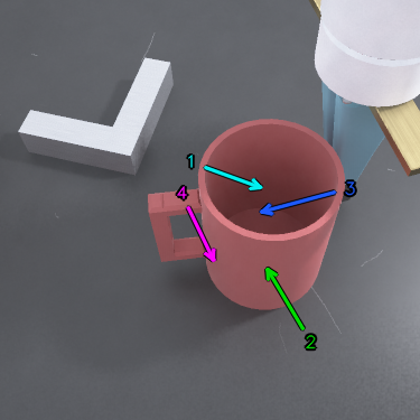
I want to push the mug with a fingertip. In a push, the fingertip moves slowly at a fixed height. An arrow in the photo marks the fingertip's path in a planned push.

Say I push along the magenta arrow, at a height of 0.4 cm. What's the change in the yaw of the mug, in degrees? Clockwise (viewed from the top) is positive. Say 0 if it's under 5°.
-29

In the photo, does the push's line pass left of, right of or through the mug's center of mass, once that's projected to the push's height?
Left of it

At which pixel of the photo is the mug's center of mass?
(255, 226)

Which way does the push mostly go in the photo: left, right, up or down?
down
